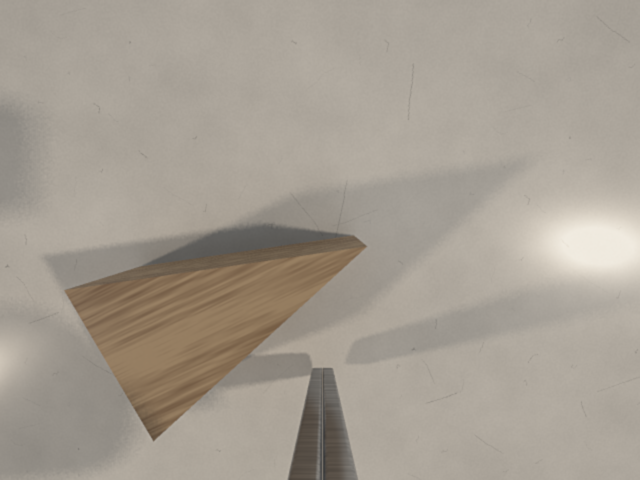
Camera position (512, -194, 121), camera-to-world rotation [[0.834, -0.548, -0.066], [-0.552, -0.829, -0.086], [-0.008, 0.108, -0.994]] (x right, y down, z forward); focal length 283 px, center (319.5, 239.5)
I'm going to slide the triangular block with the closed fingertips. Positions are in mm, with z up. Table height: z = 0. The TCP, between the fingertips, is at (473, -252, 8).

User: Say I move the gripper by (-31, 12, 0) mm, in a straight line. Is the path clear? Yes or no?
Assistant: Yes
